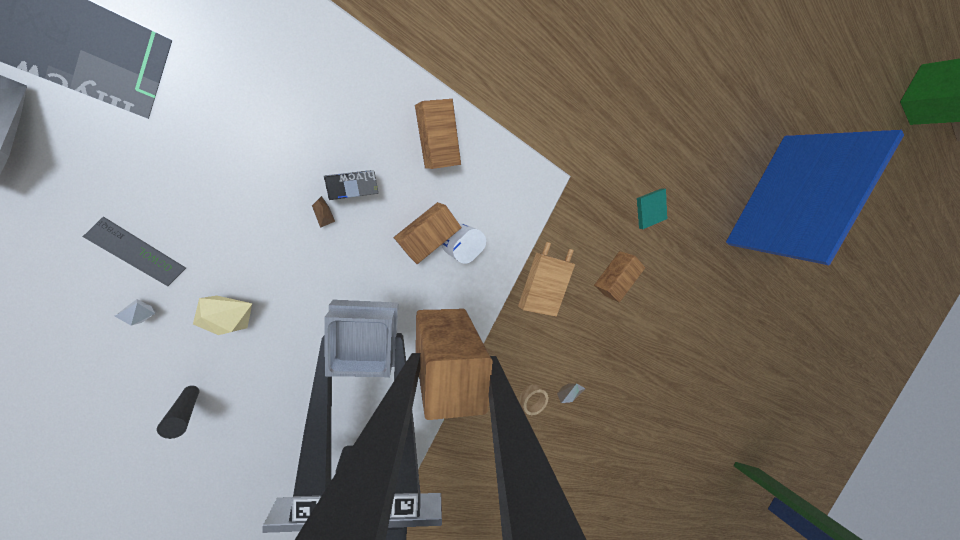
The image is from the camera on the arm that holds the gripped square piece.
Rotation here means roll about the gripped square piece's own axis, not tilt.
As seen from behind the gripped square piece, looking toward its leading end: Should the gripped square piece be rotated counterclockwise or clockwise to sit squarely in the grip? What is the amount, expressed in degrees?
0°
